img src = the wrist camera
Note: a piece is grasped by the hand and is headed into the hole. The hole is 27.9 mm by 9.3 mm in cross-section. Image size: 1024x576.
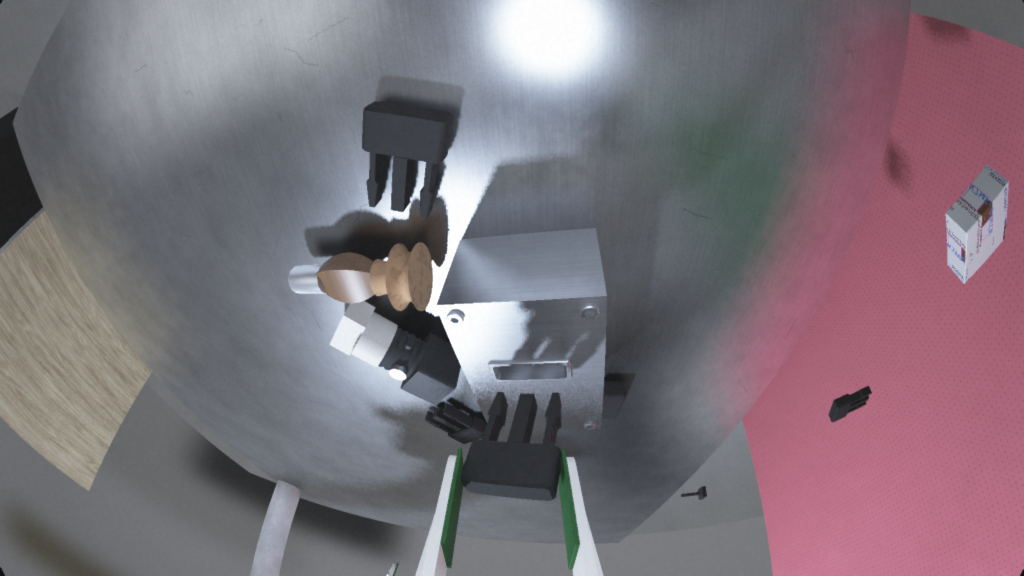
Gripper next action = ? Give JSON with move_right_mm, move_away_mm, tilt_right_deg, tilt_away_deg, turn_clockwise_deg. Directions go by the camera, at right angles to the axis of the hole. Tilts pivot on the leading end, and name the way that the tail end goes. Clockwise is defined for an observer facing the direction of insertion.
{"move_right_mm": -0.5, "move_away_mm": -5.6, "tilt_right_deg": 7, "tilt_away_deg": 8, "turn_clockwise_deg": 5}

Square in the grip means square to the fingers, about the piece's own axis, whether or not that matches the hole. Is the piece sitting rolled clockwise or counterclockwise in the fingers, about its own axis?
Counterclockwise

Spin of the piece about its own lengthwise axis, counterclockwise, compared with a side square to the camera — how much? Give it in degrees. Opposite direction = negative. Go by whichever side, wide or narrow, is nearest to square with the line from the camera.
19

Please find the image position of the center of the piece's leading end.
(529, 399)

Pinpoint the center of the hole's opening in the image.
(530, 372)

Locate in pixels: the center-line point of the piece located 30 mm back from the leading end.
(512, 466)

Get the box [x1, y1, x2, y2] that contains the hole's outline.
[491, 364, 567, 380]

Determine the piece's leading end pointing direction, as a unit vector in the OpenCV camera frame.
[0.21, -0.53, 0.82]

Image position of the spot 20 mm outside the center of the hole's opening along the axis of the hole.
(526, 418)

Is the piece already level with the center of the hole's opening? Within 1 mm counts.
No

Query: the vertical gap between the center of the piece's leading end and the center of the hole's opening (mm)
8.5 mm

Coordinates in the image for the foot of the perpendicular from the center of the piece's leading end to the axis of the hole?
(528, 391)

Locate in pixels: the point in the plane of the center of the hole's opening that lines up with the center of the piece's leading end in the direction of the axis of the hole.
(530, 381)

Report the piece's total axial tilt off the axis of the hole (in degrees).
10°
